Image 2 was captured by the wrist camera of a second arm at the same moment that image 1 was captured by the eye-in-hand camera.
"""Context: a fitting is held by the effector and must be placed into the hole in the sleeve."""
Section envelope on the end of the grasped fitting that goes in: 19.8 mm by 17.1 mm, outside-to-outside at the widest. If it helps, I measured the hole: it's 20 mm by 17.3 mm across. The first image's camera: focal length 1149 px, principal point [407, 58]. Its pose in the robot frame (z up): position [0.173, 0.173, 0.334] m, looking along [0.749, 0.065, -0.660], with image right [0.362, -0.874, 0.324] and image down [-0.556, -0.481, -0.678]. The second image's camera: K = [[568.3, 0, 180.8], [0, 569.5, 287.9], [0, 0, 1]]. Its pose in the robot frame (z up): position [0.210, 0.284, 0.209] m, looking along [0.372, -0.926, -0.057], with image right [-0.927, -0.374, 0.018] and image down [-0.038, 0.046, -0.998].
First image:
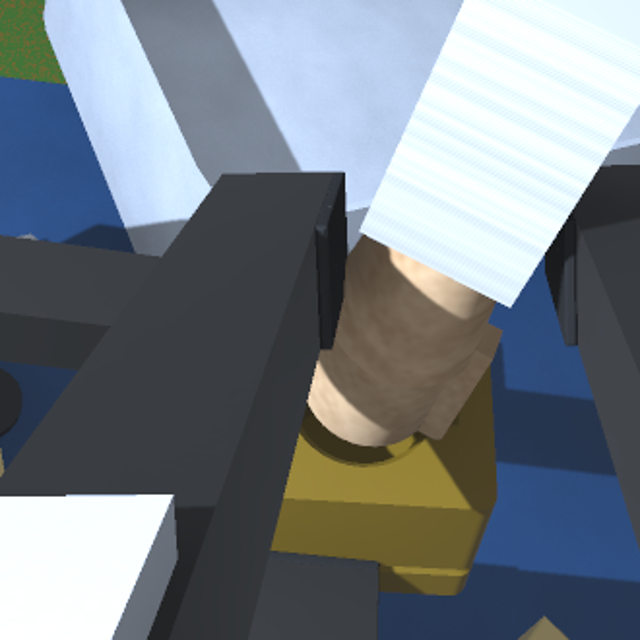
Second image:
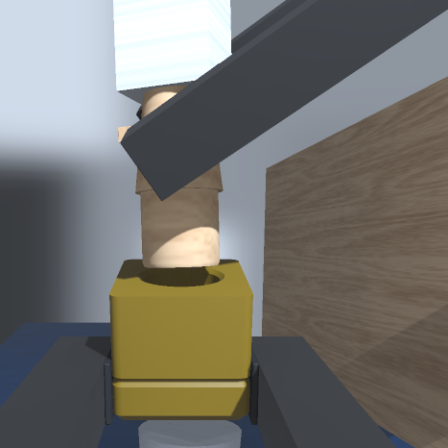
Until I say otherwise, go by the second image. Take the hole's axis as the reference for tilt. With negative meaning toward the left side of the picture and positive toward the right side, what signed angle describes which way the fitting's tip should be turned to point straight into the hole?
-2°
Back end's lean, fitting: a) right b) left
b
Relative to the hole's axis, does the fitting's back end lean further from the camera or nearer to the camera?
further
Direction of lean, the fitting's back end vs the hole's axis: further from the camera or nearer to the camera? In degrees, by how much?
further, 11 degrees
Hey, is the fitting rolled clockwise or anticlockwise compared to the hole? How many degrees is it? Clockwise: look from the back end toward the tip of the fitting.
clockwise, 20 degrees
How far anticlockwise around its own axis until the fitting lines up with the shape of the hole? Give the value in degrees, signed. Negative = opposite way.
20
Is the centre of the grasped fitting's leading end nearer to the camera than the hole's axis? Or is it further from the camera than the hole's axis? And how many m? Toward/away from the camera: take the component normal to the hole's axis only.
0.000 m
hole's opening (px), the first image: [363, 396]
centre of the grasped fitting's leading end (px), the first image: [365, 387]
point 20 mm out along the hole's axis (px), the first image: [379, 306]
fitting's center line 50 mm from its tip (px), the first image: [507, 121]
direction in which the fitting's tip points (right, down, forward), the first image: [-0.31, 0.71, 0.63]
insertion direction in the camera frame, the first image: [-0.12, 0.73, 0.68]
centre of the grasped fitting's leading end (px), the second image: [181, 265]
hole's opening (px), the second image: [181, 275]
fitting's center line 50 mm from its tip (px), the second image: [174, 32]
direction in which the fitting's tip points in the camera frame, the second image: [0.03, 1.00, 0.07]
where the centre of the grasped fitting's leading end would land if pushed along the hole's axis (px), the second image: [181, 275]
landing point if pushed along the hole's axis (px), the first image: [363, 396]
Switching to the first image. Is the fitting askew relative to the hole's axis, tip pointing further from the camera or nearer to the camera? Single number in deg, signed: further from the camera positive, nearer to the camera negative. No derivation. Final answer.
-3
